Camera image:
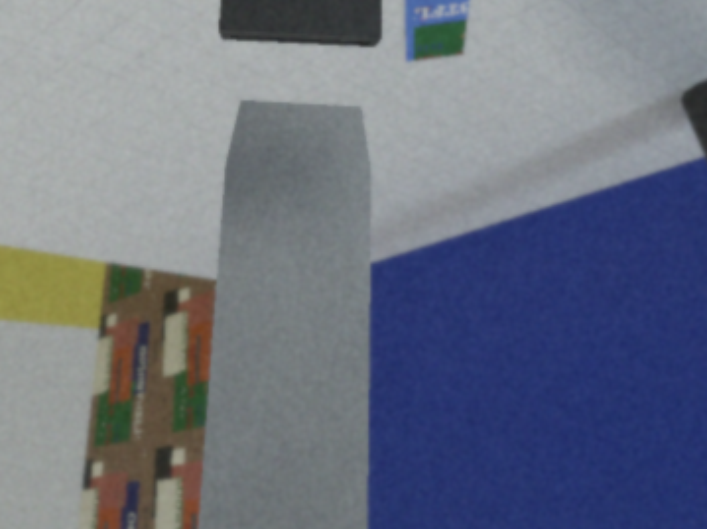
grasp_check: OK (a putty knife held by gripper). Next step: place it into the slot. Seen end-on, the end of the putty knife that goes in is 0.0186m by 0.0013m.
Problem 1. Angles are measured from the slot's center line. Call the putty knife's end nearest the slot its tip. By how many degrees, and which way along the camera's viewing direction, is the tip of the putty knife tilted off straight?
3° toward the camera

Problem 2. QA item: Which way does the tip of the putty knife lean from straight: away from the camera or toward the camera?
The tip leans 3° toward the camera.

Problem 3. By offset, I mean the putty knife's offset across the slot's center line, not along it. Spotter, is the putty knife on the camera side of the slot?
Yes
